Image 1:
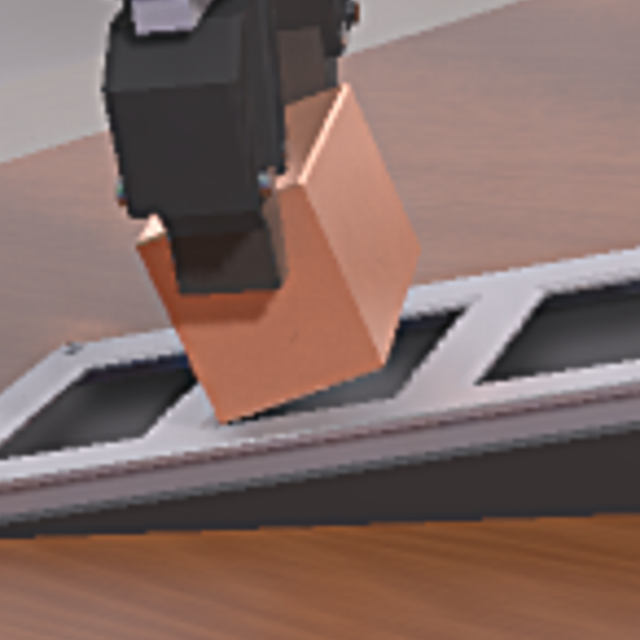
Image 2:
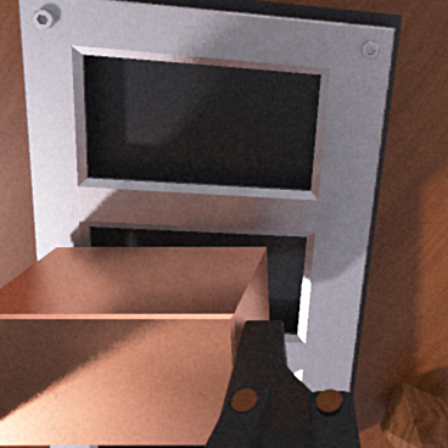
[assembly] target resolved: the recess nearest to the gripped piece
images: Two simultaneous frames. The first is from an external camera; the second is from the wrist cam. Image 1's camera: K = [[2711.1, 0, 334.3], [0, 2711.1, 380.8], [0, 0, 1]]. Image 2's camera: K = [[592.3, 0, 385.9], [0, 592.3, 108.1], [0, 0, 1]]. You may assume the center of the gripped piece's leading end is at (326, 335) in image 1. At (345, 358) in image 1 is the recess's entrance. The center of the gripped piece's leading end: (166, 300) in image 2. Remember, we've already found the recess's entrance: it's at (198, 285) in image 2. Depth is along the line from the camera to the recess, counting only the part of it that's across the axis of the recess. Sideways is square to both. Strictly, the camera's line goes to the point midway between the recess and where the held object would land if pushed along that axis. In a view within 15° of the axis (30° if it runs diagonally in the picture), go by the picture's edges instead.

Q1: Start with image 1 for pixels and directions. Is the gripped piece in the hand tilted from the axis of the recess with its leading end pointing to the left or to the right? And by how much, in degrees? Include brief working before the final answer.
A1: Leading end at (326, 335)
10 mm back along its center line: (302, 283)
If it were straight, that would be at (311, 279)
The difference has a component of 10.0 px to the left
At about 5.93 px/mm, that's 10.0 / 5.93 = 1.7 mm
Its back end leans asin(1.7 / 10) = 10° that way, so its leading end points to the right
Answer: 10° right

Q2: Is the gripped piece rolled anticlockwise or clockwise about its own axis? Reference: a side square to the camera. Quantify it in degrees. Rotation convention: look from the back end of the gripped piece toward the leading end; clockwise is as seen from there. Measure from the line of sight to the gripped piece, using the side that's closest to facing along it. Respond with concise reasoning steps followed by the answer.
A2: Across its leading end, its midline runs from (252, 361) to (401, 308)
Square to the camera, that would run from (251, 369) to (401, 301)
So it's rolled about 17° clockwise
Answer: 17° clockwise

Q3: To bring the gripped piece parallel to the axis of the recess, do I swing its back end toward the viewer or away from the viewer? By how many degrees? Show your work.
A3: If it were straight, the gripped piece would be seen about 77° from end-on
It's seen about 73° from end-on
Its back end leans 77 - 73 = 4° toward the viewer, so its leading end points away from the viewer
Answer: 4° away

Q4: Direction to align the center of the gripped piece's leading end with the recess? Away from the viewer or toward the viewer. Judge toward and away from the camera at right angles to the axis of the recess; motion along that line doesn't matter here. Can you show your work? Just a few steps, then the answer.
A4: Image 1: leading end at (326, 335), recess at (345, 358)
Image 2: leading end at (166, 300), recess at (198, 285)
Let g be the gap along the axis, d the offset away from image 1's camera, and s the offset to the right in image 1
s ≈ -2.2 mm
In image 1 it looks 4.6 mm out along the axis: 0.97 g + 0.24 d = 4.6
In image 2 it looks -6.7 mm across the axis (right is positive): 0.83 d + 0.55 s = -6.7
Solving: g = 6.4 mm, d = -6.6 mm
Answer: away

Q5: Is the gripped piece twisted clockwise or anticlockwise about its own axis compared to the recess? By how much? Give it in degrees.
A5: 6° anticlockwise
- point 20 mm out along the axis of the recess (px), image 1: (317, 248)
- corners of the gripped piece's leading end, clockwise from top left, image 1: (276, 306), (419, 254), (382, 368), (225, 423)
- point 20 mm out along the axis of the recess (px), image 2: (182, 336)
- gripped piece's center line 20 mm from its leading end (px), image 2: (133, 344)
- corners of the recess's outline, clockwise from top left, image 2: (87, 228), (306, 238), (298, 336), (91, 331)
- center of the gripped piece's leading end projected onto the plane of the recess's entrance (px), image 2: (171, 285)
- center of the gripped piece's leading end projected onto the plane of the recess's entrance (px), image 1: (335, 370)

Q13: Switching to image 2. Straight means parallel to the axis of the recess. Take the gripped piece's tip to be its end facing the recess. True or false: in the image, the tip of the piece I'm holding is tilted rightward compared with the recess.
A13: True

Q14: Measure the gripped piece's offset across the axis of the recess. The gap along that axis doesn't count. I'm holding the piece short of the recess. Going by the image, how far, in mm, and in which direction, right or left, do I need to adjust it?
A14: 6.7 mm, right

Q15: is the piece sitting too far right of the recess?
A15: no
